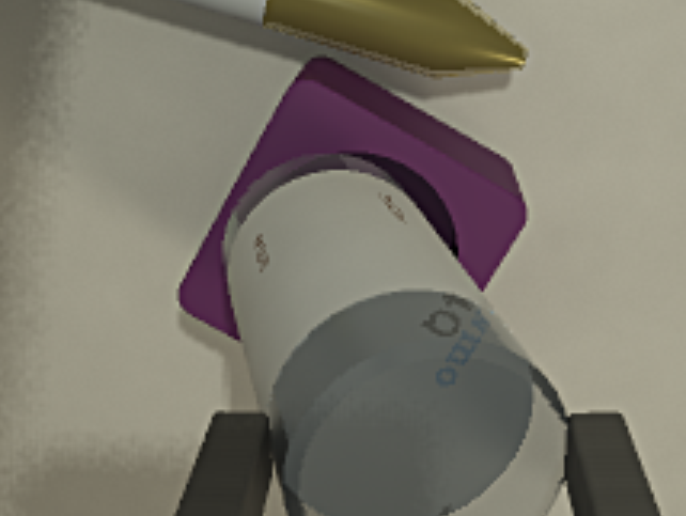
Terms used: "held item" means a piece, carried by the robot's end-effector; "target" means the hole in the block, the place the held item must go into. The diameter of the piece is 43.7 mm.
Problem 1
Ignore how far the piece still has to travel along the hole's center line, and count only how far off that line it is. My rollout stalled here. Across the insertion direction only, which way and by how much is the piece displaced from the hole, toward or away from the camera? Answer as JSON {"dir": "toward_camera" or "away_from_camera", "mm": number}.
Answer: {"dir": "toward_camera", "mm": 1.7}
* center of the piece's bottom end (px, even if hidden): (321, 247)
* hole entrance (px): (354, 252)
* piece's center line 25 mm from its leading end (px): (342, 291)
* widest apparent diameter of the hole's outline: 206 px
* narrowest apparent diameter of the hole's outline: 195 px
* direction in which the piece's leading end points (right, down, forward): [-0.26, -0.33, 0.91]
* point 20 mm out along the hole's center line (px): (349, 281)
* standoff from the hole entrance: 6.6 mm
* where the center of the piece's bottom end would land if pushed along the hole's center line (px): (323, 238)
